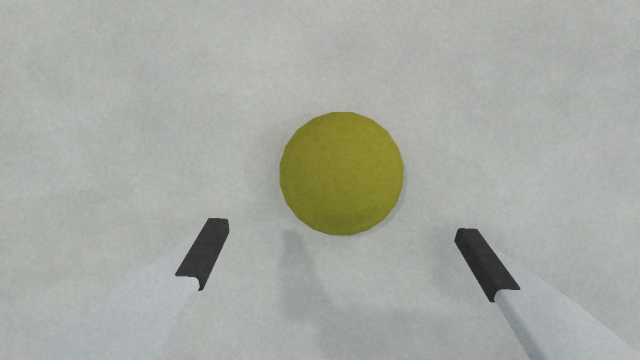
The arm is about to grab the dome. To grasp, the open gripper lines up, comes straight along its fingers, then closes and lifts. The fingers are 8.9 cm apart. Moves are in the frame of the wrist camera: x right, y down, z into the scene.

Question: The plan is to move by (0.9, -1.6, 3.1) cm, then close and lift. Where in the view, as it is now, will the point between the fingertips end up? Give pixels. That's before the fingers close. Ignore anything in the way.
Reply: (356, 186)

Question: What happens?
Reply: It slips out of the fingers as they lift.
